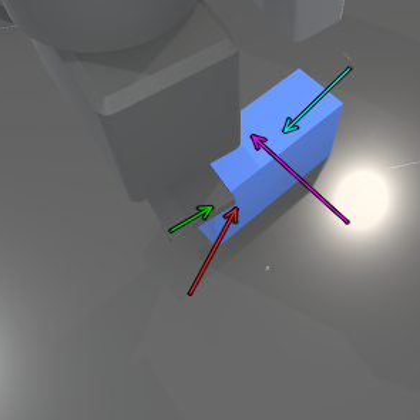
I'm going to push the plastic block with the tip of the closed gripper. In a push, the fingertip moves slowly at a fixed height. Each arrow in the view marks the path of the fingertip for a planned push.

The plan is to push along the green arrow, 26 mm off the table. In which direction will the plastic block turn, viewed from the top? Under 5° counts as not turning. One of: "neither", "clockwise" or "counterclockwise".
neither
